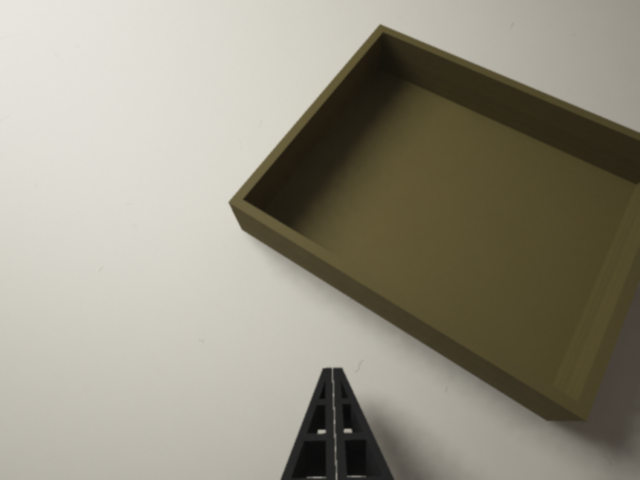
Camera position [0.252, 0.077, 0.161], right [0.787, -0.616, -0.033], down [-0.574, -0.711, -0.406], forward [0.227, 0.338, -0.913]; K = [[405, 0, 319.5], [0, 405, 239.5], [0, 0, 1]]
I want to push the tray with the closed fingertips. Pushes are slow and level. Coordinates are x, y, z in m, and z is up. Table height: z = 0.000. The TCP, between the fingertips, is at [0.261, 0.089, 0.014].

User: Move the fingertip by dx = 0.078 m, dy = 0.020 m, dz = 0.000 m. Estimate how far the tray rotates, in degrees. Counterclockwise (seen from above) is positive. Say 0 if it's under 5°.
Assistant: 0

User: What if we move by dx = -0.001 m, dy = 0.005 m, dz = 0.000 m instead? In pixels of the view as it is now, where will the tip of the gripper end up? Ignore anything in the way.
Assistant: [319, 363]

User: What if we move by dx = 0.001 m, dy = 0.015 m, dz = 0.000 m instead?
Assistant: [308, 336]

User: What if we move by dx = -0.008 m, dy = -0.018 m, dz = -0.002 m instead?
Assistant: [346, 434]

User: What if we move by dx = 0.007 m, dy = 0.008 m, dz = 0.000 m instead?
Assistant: [334, 342]

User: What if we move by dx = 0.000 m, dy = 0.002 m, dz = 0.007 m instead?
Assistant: [329, 367]

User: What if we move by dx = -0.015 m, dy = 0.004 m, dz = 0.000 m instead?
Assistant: [291, 394]
